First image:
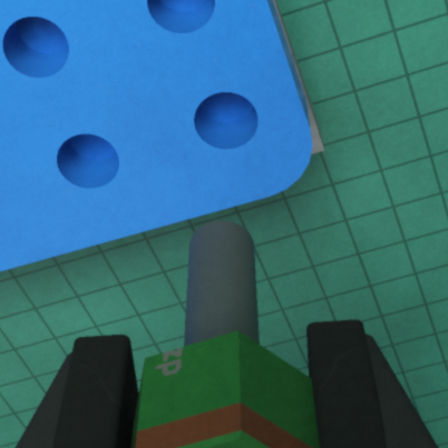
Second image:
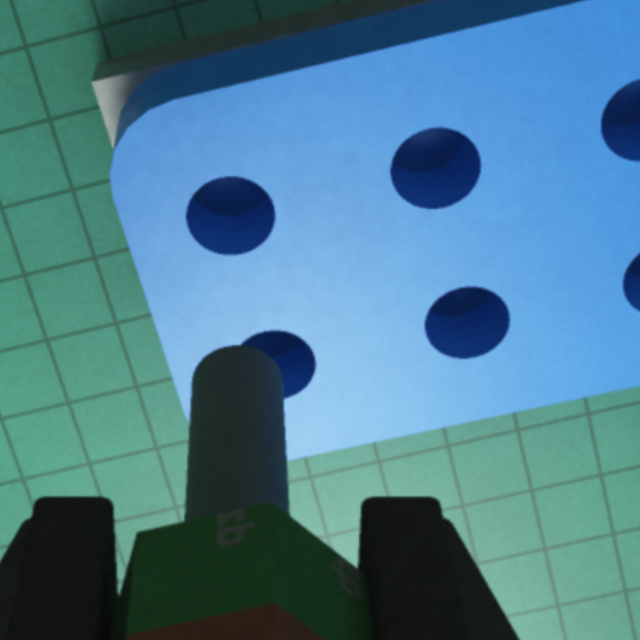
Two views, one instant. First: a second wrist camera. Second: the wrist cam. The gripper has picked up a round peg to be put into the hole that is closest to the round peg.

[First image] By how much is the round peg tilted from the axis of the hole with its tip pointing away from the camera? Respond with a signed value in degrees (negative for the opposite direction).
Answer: 0
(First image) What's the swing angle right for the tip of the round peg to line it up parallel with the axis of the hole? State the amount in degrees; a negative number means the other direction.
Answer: 1
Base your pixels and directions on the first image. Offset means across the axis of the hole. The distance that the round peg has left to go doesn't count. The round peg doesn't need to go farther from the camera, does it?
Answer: No, it doesn't.
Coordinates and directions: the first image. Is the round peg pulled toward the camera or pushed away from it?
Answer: pushed
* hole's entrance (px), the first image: (226, 121)
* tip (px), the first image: (221, 247)
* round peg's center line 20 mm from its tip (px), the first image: (221, 339)
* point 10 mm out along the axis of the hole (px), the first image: (225, 147)
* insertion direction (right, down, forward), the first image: [0.02, -0.44, 0.90]
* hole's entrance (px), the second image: (230, 216)
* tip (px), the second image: (237, 383)
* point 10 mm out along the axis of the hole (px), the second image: (231, 254)
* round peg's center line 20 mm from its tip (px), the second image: (237, 512)
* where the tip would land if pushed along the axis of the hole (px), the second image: (231, 209)
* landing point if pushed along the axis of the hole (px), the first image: (225, 126)
